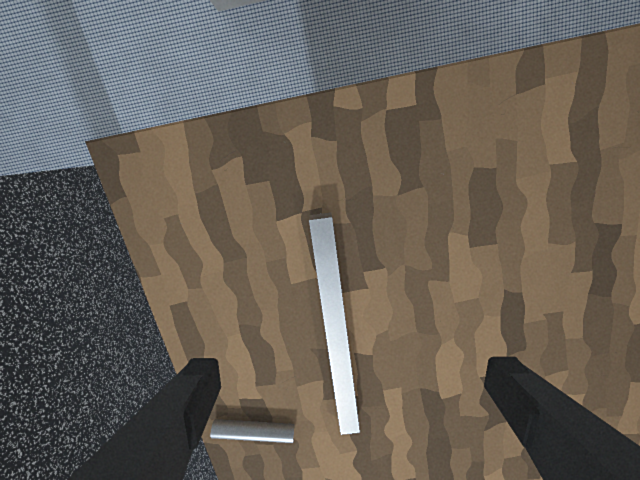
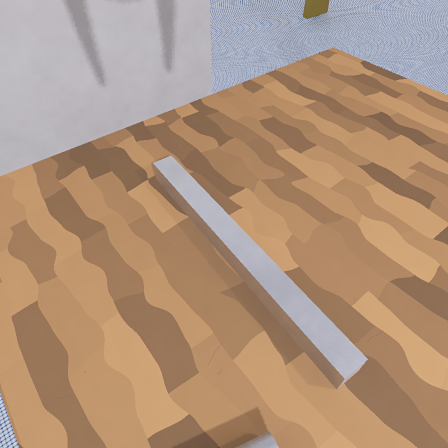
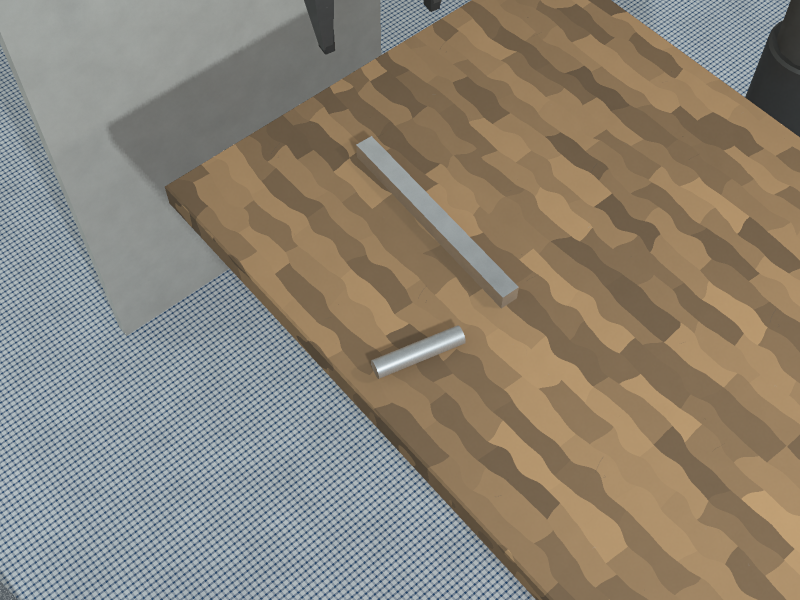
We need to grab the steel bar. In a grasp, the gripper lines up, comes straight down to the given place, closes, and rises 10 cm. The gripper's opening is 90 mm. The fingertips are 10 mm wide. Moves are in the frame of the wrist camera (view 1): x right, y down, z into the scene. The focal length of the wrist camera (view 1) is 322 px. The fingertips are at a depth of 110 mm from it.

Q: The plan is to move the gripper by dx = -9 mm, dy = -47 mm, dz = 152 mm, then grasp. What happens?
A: It swings in the fingers, since they grip too far from its center of mass.

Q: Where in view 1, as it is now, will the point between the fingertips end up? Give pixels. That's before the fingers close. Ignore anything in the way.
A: (322, 238)

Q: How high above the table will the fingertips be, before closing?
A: 12 mm
